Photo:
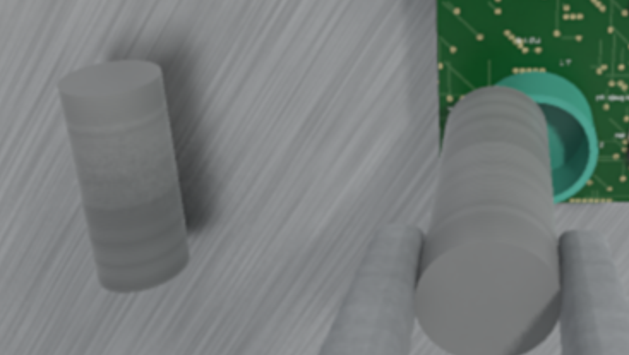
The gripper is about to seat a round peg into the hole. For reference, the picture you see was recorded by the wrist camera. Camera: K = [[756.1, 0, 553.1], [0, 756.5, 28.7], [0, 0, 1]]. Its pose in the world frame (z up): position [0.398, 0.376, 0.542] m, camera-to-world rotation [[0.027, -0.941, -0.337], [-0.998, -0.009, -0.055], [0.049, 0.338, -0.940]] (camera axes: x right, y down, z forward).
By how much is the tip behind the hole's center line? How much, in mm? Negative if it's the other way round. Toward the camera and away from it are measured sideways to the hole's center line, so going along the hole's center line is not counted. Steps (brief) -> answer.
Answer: Tip at [496, 132], hole at [535, 152]
Gap along the axis ≈ 0.1 mm
Pushed straight in, it lands at [496, 132]
Its miss has a component of 20.8 px toward the viewer
Scale that way ≈ 5.06 px/mm
Offset = 20.8 / 5.06 = 4.1 mm
Answer: -4.1

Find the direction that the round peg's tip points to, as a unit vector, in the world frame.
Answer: [0.00, 0.00, -1.00]

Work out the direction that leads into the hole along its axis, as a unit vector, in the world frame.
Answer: [0.00, 0.00, -1.00]

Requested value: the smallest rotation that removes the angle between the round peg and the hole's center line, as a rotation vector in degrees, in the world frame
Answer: [0, 0, 0]

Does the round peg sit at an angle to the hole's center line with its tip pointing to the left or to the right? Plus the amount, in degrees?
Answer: 0°

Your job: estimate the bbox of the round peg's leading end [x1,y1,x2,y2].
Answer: [446, 86, 546, 176]

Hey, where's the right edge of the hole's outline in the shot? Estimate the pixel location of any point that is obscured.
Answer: [589, 151]

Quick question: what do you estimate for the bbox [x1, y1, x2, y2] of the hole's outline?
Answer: [480, 102, 589, 199]

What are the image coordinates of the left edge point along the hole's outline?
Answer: [479, 153]

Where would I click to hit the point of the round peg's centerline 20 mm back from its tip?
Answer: [493, 194]

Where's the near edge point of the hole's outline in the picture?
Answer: [535, 102]

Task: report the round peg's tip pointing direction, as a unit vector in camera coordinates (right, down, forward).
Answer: [-0.05, -0.34, 0.94]
